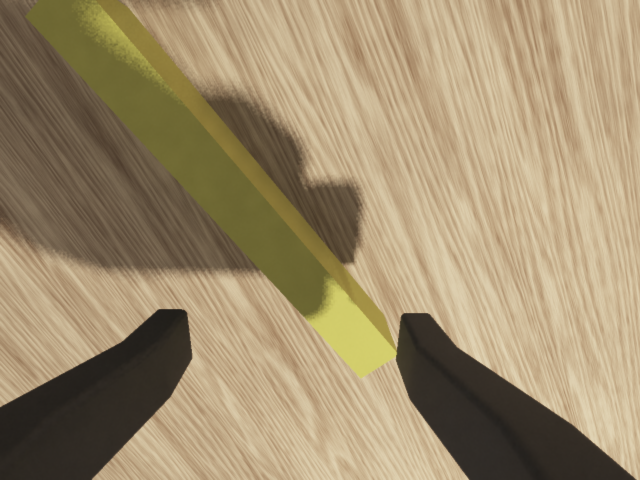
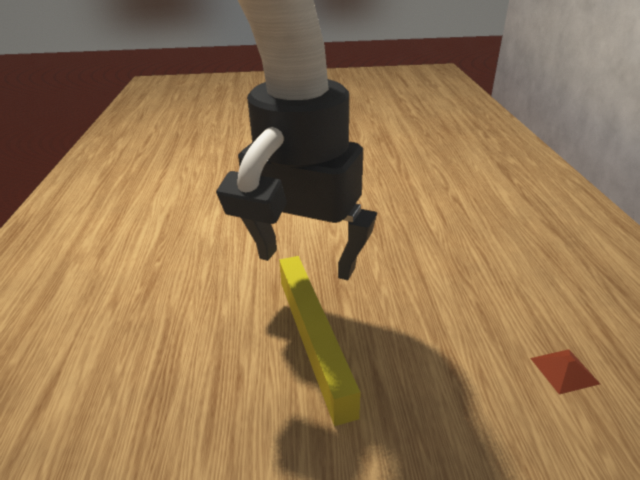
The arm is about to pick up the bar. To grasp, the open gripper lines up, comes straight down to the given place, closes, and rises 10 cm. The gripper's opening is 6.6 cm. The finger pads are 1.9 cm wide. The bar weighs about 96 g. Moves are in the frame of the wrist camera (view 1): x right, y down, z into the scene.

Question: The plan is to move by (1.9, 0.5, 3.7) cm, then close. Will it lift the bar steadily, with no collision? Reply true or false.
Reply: true
